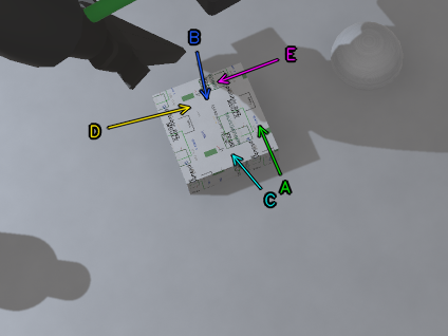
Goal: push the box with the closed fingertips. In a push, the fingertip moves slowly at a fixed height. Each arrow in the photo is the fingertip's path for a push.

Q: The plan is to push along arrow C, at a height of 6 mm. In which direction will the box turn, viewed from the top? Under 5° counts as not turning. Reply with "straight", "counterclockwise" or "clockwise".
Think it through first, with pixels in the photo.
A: The push goes from [260, 188] to [233, 155].
In the photo, it goes mostly up.
The center of mass is at [215, 128].
The push's line passes through the center of mass.
Pushing up, through the center of mass, slides it with almost no turn.
Answer: straight
